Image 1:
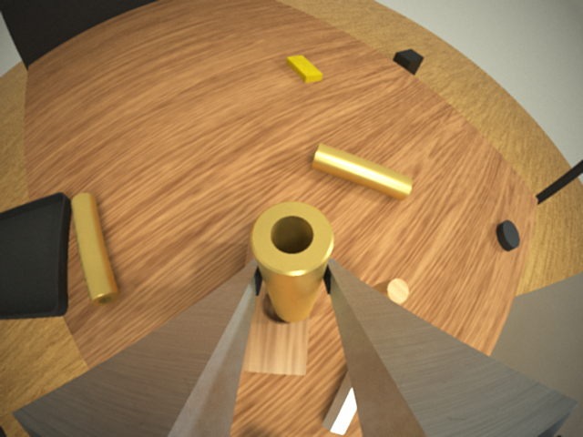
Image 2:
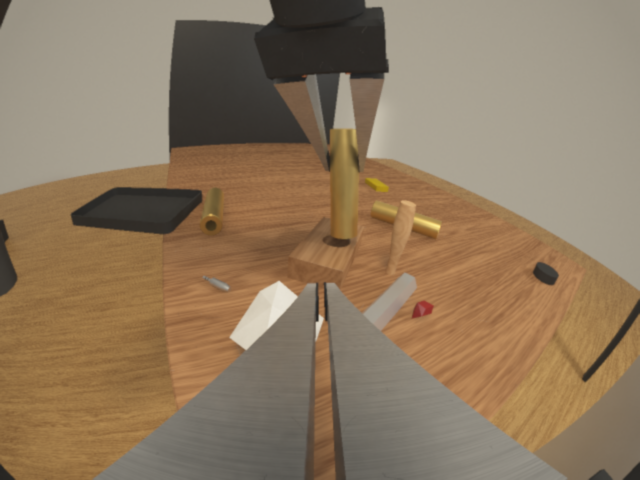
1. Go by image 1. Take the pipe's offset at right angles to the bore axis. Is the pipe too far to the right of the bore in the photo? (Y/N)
Y
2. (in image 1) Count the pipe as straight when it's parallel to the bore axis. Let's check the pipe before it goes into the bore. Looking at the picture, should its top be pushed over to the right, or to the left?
Right
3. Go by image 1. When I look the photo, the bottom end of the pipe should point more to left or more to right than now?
left
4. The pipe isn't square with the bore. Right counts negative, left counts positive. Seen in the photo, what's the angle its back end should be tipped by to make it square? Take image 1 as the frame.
-9°
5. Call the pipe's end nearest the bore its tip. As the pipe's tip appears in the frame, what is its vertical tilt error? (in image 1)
Tip tilted down
